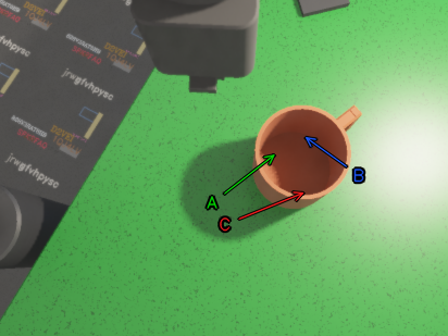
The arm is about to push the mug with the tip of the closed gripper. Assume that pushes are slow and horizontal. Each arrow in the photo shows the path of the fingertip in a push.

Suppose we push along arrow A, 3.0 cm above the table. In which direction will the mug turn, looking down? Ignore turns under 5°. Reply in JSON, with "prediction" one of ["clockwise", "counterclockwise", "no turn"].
{"prediction": "clockwise"}

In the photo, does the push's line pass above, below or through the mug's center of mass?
Above it

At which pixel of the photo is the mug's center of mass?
(300, 158)

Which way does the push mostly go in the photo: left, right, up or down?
right

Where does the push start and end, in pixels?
From (224, 193) to (273, 155)
